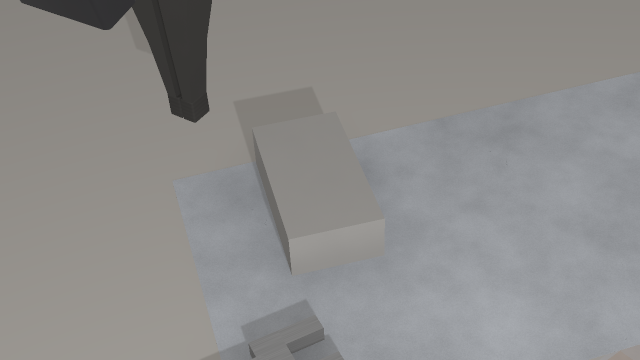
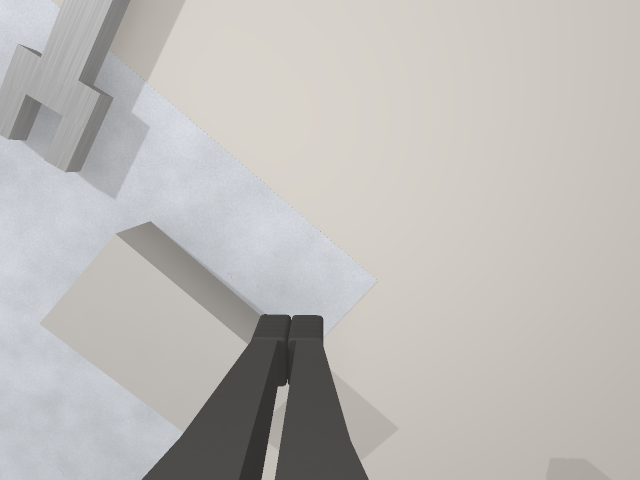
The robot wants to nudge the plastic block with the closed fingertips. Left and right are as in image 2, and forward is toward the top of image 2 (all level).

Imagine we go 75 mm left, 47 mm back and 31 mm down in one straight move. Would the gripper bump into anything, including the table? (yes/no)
no
